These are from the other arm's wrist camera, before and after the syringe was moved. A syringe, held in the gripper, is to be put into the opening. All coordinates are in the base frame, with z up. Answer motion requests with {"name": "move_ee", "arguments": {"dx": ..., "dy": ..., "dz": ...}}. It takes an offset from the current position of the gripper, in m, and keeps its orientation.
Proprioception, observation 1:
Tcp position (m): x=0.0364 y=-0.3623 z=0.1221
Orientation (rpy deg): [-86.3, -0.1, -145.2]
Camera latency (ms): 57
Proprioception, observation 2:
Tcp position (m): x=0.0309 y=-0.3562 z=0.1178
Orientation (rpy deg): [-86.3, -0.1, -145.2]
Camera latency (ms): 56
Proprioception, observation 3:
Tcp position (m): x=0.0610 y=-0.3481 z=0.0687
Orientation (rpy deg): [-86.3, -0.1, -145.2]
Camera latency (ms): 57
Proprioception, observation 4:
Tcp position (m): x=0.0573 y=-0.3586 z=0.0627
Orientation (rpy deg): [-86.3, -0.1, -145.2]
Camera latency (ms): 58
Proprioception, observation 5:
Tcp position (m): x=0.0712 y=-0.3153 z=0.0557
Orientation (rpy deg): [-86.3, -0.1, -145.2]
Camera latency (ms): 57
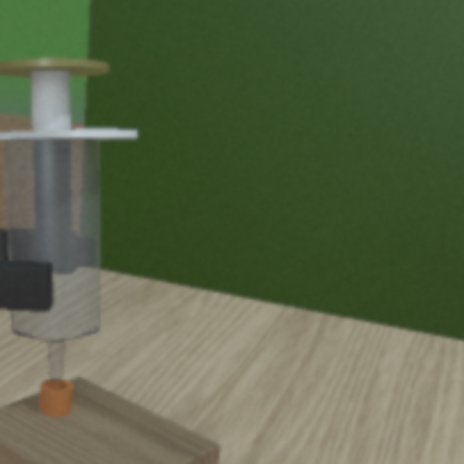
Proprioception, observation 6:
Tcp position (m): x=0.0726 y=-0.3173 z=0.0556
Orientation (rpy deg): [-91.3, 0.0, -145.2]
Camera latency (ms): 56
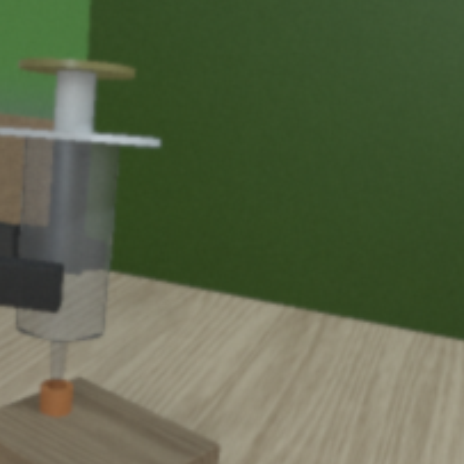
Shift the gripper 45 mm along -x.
{"name": "move_ee", "arguments": {"dx": -0.0450, "dy": 0.0000, "dz": 0.0000}}
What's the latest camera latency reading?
56 ms
